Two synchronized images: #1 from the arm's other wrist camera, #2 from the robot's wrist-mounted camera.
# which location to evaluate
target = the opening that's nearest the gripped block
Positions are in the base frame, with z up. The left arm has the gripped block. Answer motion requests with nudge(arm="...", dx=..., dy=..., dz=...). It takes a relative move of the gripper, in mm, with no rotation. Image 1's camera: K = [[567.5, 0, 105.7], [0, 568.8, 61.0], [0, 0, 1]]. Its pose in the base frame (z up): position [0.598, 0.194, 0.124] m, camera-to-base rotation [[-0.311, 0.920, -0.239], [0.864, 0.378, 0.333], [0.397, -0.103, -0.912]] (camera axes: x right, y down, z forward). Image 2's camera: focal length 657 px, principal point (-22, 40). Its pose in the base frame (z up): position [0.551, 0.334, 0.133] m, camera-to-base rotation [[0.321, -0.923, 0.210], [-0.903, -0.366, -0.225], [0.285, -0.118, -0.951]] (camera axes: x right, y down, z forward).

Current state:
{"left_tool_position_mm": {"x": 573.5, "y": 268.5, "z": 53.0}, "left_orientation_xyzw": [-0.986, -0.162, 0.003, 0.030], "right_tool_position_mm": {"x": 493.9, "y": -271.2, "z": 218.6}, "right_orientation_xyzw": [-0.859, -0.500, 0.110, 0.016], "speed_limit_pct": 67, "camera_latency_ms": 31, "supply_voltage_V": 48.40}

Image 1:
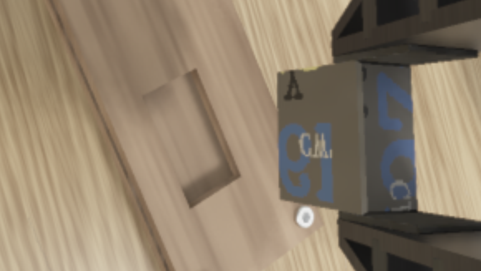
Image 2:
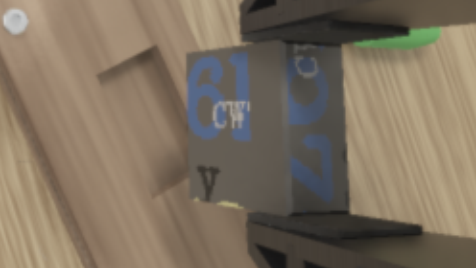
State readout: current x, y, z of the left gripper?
{"x": 573.5, "y": 268.5, "z": 53.0}

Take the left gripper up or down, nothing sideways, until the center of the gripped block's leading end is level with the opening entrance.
nudge(arm="left", dx=0.0, dy=0.0, dz=-28.8)
